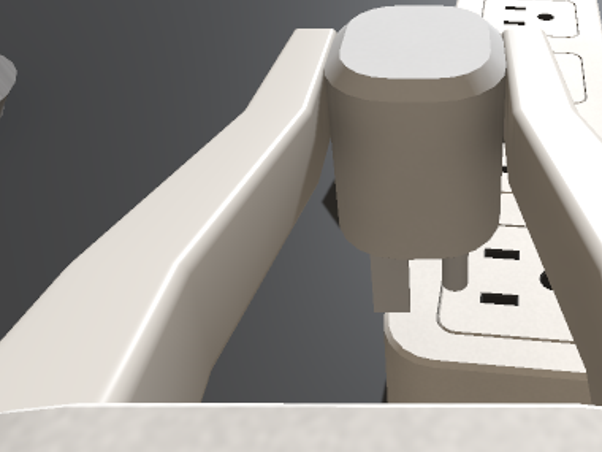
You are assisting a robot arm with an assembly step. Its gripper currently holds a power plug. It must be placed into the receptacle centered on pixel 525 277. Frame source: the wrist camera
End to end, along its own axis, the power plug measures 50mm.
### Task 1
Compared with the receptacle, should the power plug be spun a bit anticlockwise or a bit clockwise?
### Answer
clockwise

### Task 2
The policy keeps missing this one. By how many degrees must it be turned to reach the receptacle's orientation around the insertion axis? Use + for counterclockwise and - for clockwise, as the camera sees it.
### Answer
-5°

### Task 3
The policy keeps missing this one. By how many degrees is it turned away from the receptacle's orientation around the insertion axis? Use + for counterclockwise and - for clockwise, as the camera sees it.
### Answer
5°

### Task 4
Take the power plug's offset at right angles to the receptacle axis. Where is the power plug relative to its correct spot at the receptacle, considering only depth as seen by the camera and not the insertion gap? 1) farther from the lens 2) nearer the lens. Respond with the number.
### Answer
2

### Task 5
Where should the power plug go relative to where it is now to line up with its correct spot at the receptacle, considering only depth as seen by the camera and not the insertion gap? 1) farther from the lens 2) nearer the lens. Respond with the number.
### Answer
1

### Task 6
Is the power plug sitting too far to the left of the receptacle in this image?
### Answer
Yes

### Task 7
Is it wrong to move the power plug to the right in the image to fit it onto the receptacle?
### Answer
No
